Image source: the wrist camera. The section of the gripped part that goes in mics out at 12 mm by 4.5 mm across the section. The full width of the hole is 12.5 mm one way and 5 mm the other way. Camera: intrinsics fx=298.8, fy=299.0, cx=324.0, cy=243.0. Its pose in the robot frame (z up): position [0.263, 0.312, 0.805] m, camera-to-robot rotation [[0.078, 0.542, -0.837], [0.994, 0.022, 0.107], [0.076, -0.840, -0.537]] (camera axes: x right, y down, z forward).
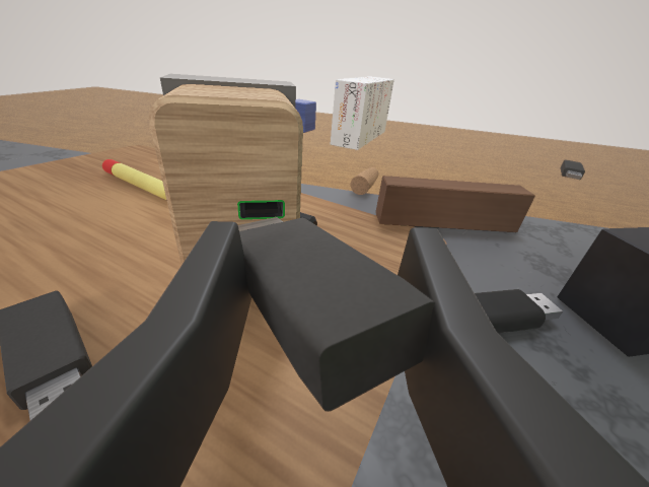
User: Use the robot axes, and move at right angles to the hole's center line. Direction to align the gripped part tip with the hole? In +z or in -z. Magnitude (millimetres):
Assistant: -z, 0.5 mm

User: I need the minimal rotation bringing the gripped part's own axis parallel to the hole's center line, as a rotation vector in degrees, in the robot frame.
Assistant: [-2, 11, -16]

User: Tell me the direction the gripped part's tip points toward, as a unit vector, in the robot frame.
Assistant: [-0.90, -0.40, -0.20]

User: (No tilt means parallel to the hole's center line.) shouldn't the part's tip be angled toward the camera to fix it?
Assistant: yes

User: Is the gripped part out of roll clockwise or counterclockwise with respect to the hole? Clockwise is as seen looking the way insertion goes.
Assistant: Counterclockwise

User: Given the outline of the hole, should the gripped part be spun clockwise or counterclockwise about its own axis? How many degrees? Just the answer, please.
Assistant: Clockwise, 4 degrees

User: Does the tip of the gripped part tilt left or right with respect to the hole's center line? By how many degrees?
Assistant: Left, 16 degrees

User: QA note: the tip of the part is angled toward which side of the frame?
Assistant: Left

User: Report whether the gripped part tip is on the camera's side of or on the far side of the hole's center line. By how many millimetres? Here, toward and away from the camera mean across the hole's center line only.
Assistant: Camera's side, 0.5 mm

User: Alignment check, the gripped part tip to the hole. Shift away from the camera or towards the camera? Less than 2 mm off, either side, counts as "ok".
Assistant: ok

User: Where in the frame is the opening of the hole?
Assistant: [261, 209]

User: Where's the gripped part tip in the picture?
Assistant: [256, 229]

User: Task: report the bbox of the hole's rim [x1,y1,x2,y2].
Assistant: [239, 201, 283, 218]

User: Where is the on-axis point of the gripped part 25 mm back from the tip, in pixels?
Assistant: [295, 267]

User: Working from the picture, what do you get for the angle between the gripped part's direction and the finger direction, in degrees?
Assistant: 35 degrees

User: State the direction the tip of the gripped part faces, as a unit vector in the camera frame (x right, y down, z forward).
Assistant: [-0.48, -0.33, 0.81]

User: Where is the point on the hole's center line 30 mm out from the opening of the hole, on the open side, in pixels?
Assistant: [268, 272]

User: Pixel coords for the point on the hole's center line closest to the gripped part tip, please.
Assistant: [263, 230]

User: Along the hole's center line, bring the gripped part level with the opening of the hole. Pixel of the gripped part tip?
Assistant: [255, 208]
